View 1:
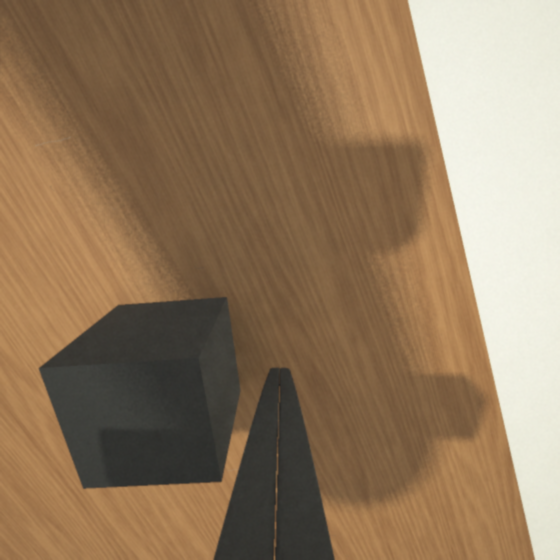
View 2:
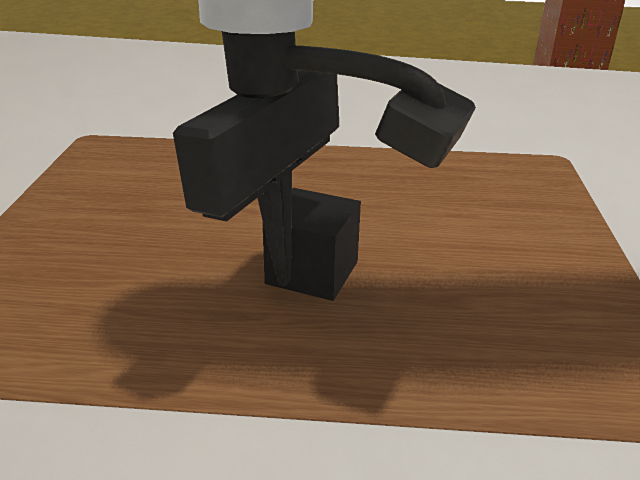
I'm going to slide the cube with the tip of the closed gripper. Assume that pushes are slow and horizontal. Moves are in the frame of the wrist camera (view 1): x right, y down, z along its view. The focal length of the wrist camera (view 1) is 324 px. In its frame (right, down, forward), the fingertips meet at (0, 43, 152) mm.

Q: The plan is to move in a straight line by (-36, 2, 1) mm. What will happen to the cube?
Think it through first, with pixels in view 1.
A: The push goes from (279, 370) to (203, 374).
In view 1, it goes mostly left.
The center of mass is at (163, 381).
The push's line passes through the center of mass.
Pushing left, through the center of mass, slides it with almost no turn.
Answer: It slides along with almost no turn.
